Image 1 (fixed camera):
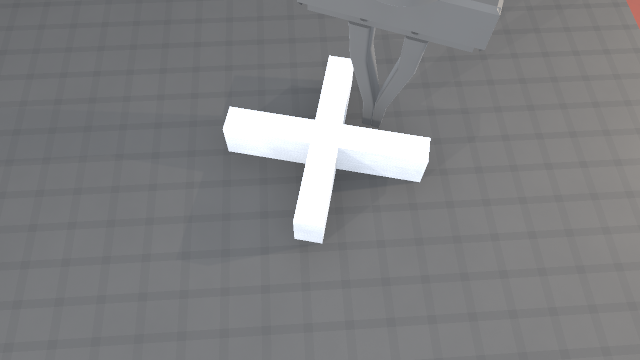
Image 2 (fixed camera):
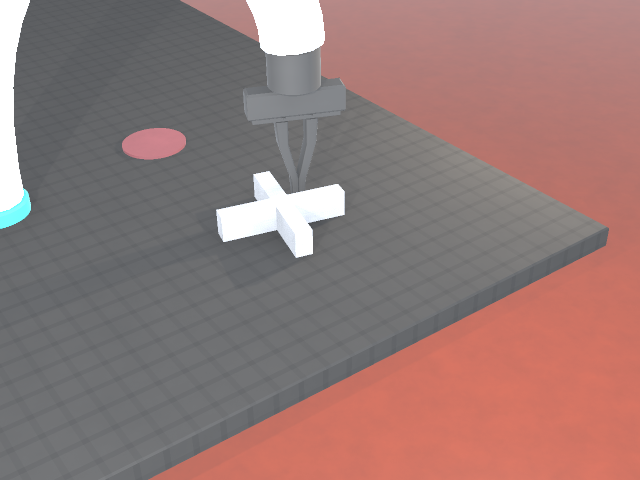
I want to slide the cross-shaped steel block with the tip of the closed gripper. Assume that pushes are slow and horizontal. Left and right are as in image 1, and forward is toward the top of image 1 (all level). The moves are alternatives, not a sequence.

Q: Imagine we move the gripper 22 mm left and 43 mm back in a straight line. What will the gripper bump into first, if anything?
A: The cross-shaped steel block

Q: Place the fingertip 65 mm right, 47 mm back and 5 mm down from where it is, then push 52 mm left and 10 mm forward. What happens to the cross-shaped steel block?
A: It slides along with almost no turn.

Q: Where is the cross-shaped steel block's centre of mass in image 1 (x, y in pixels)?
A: [325, 144]

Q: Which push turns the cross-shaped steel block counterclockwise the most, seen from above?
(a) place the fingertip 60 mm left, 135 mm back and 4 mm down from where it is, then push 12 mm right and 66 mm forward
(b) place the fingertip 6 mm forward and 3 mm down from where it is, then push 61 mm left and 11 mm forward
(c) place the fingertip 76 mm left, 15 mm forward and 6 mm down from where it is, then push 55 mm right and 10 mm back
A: (b)

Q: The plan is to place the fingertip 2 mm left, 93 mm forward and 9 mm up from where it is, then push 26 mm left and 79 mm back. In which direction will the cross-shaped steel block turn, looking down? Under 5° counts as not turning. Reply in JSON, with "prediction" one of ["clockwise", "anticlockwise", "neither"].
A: {"prediction": "neither"}

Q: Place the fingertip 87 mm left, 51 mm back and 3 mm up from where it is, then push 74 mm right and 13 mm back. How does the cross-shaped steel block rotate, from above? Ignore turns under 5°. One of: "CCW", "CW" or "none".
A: CCW
